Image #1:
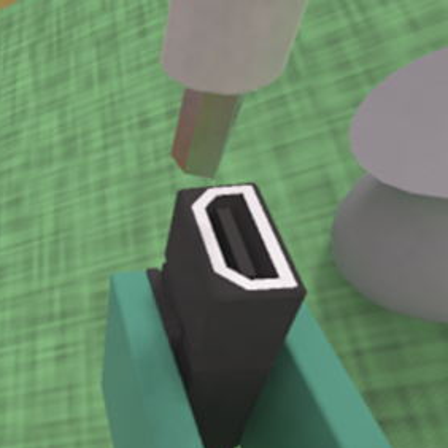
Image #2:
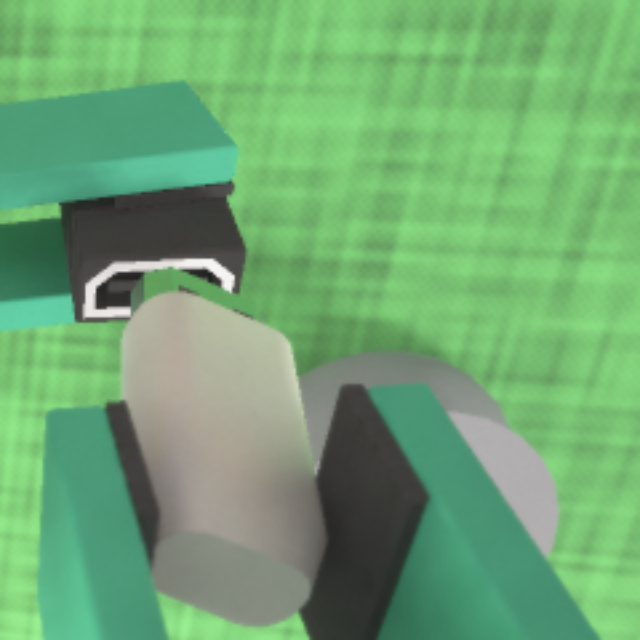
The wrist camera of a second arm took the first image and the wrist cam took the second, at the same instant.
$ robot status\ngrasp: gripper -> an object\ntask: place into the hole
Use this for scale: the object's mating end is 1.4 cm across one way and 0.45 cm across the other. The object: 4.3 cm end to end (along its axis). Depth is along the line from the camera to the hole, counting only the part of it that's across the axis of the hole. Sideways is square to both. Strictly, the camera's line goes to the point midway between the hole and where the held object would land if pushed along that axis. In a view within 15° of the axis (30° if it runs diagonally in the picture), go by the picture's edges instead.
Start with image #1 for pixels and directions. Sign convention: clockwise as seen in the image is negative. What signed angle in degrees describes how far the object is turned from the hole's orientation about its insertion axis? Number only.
-25

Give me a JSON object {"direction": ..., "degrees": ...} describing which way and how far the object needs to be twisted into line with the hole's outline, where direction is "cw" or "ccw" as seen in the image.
{"direction": "ccw", "degrees": 25}

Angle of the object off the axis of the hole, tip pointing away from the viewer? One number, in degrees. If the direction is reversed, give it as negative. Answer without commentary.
6

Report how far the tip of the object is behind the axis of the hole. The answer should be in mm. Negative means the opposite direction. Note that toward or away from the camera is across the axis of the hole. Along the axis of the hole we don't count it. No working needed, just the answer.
0.5
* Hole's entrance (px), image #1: [237, 234]
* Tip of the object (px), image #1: [207, 128]
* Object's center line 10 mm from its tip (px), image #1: [234, 26]
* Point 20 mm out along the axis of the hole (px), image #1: [297, 44]
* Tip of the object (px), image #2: [201, 300]
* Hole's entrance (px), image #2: [158, 288]
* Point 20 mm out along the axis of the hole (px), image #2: [183, 385]
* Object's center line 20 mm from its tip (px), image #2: [210, 410]
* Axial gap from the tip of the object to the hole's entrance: 11.4 mm
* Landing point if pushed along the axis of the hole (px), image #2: [185, 248]
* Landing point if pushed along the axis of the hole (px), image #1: [185, 224]

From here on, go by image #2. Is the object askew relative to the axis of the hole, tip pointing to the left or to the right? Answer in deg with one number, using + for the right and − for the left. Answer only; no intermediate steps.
6
